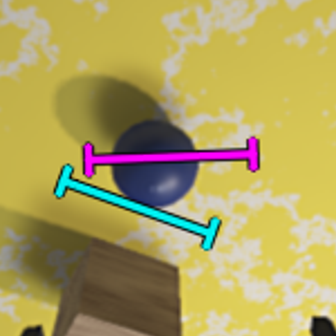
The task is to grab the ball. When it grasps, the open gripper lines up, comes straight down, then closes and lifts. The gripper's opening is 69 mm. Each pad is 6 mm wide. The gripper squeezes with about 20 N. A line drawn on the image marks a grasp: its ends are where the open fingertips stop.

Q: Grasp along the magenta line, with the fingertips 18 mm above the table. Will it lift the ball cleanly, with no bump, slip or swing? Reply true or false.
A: true
